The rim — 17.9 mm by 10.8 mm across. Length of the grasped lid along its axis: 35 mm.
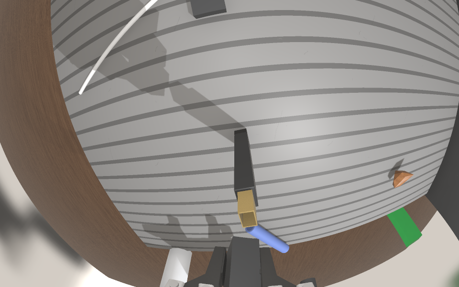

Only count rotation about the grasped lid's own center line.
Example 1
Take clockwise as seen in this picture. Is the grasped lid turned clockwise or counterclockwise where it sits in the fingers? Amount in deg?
Clockwise, 12 degrees
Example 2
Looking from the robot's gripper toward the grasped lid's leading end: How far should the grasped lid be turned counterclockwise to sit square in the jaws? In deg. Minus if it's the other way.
12
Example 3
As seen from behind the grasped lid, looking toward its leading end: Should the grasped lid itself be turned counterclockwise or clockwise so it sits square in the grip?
Counterclockwise
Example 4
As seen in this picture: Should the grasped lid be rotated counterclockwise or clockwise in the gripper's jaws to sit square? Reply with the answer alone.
Counterclockwise
